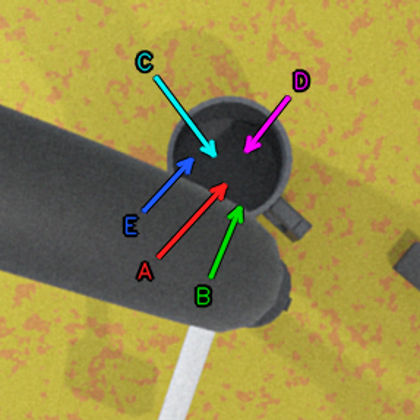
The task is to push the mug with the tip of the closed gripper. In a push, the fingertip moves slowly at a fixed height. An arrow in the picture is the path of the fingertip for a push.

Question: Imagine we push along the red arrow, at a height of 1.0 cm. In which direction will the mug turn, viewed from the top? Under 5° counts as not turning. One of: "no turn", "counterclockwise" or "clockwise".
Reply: no turn
